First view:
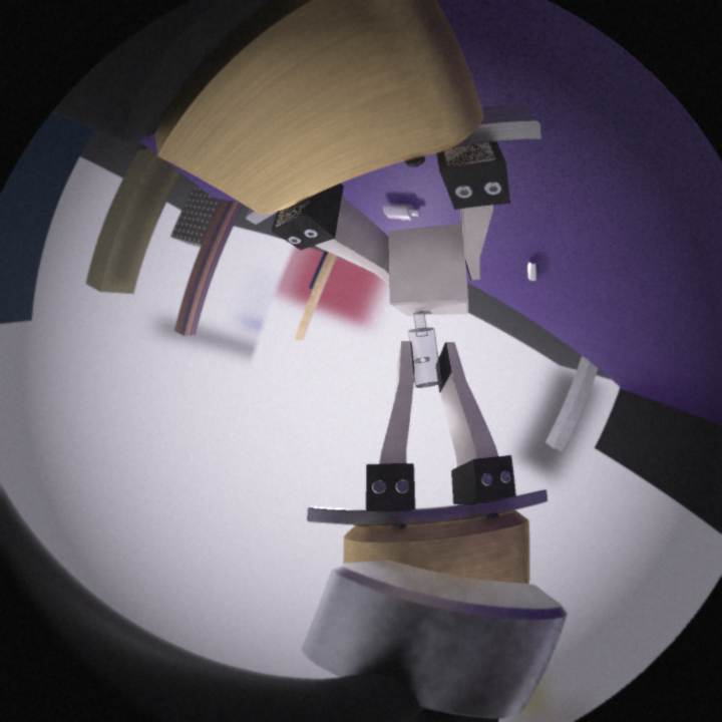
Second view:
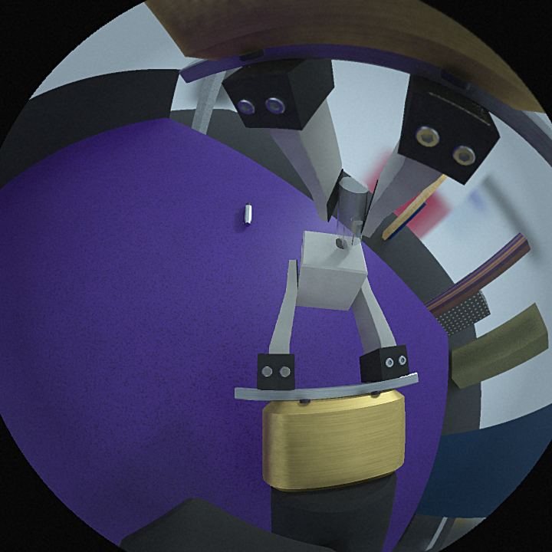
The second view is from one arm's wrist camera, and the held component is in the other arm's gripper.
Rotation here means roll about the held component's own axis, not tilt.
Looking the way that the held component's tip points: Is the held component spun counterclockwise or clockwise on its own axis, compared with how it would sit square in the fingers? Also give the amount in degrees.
24 deg counterclockwise
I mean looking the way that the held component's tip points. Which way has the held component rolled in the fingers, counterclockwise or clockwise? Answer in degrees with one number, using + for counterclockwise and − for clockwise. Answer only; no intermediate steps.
24
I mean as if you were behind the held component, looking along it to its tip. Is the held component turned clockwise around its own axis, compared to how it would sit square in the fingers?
no
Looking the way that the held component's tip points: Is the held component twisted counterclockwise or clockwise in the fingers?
counterclockwise
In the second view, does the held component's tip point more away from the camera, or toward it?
away
